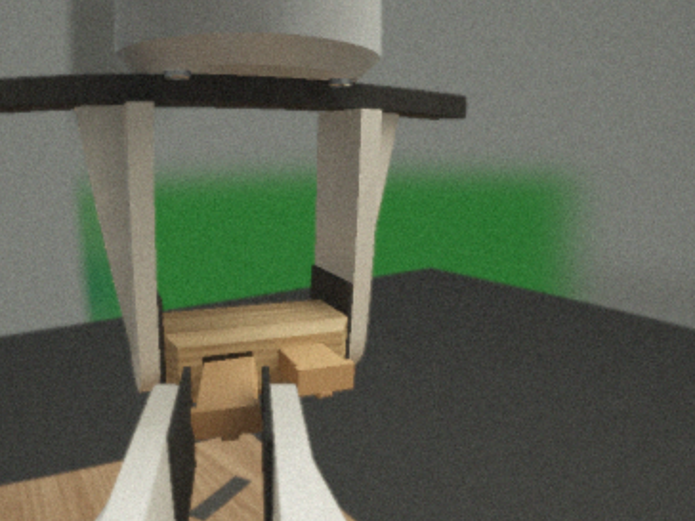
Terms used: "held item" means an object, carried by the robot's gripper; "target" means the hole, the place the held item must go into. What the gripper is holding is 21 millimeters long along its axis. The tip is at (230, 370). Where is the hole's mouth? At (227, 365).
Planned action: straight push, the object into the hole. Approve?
Not yet. Tilt the object's tail end 18 degrees right and 2 degrees up in the image, pivoting on its tip. Twist it 9 degrees clockwise, as seen from its tail end. Then guide it straight in.
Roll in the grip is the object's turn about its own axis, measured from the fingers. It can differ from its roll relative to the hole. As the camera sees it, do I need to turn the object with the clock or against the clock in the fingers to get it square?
with
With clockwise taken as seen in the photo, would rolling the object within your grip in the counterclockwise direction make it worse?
Yes
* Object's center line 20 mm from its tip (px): (227, 419)
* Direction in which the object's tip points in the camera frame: [-0.03, -0.30, 0.95]
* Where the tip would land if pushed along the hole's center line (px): (227, 366)
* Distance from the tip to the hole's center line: 0.2 mm
